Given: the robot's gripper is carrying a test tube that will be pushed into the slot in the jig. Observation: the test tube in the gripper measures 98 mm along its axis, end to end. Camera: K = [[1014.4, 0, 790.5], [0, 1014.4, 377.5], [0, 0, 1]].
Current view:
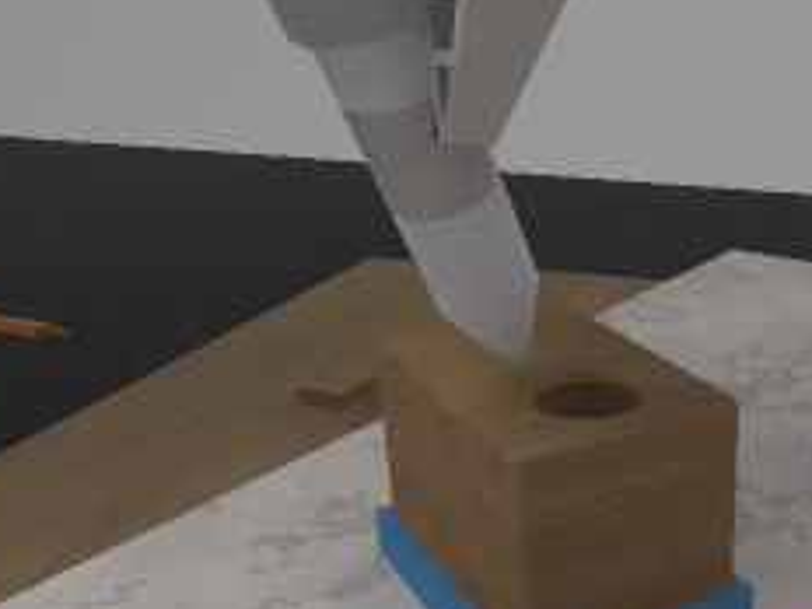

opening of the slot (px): (587, 394)
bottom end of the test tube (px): (516, 354)
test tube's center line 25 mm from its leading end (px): (481, 274)
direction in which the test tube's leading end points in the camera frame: [0.11, 0.69, 0.72]
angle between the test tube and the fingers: 32.3 deg
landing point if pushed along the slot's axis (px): (517, 385)
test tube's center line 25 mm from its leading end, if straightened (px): (510, 251)
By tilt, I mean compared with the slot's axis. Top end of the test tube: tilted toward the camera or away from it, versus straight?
Toward
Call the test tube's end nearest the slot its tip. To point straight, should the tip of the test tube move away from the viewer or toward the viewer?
toward
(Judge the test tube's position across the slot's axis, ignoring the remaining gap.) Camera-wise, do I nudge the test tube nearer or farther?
nearer
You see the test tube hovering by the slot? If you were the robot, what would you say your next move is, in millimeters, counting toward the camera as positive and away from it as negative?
+7.3 mm
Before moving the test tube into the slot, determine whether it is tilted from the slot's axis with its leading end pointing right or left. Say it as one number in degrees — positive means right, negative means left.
14.3
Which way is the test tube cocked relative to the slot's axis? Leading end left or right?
right
